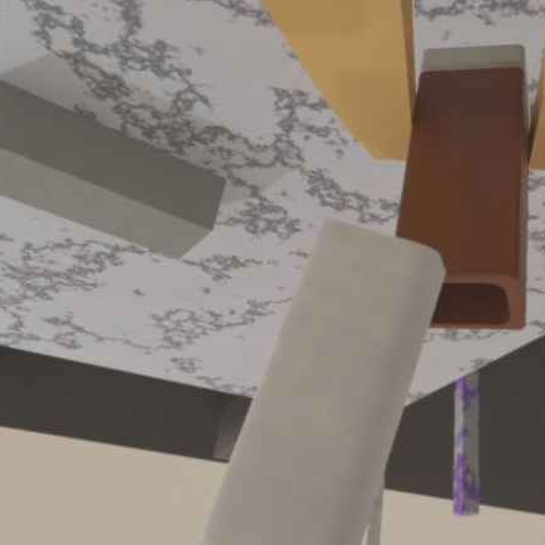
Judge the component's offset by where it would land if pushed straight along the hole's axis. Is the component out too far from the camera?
No
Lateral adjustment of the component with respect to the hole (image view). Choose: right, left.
Right
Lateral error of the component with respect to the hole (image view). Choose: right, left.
Left
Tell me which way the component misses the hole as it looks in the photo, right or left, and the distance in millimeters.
Left, 12.4 millimeters
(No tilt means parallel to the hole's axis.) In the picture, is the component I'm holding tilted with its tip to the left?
No
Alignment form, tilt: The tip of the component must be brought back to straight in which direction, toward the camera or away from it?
The tip must be brought back 16° away from the camera.
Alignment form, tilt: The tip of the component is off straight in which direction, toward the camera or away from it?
The tip is off straight by 16° toward the camera.
